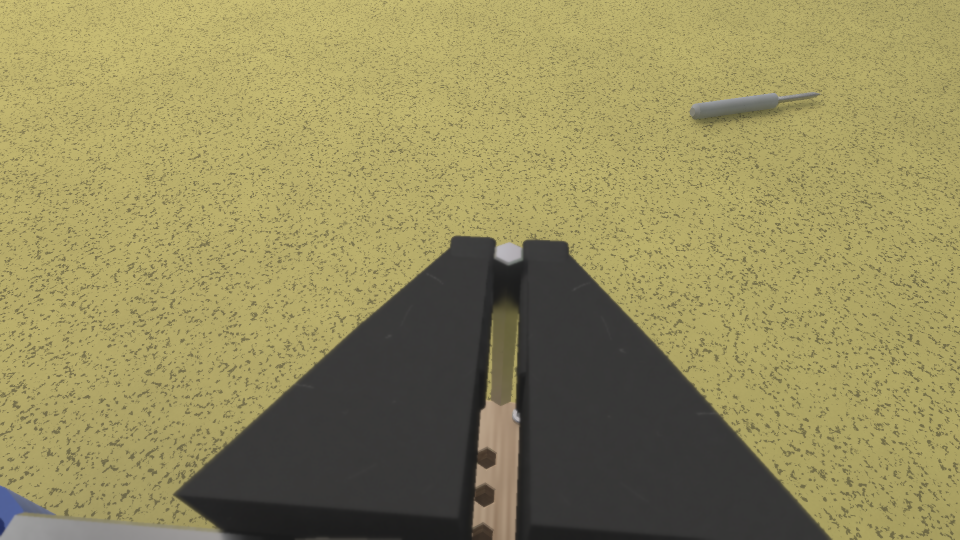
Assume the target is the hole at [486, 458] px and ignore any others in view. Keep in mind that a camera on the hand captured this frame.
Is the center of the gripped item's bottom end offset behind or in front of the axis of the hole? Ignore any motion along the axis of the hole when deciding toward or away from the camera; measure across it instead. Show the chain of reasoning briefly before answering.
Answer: Tip at (501, 396), hole at (486, 458)
Gap along the axis ≈ 24.9 mm
Pushed straight in, it lands at (497, 437)
Its miss has a component of 21.7 px away from the viewer
Scale that way ≈ 3.25 px/mm
Offset = 21.7 / 3.25 = 6.7 mm
So: behind
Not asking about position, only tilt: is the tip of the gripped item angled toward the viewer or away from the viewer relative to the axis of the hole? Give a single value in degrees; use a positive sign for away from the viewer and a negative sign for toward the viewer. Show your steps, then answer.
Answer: If it were straight, the gripped item would be seen about 29° from end-on
It's seen about 28° from end-on
Its tail end leans 29 - 28 = 1° toward the viewer, so its tip points away from the viewer
So: 1
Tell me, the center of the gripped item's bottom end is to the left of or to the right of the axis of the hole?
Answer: right
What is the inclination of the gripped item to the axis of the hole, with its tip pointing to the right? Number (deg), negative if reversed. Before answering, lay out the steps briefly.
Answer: Tip at (501, 396)
50 mm back along its center line: (507, 271)
If it were straight, that would be at (513, 267)
The difference has a component of 5.0 px to the left
At about 5.18 px/mm, that's 5.0 / 5.18 = 1.0 mm
Its tail end leans asin(1.0 / 50) = 1° that way, so its tip points to the right
So: 1
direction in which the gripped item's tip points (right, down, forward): [0.01, 0.67, 0.74]
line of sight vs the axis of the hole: 22°
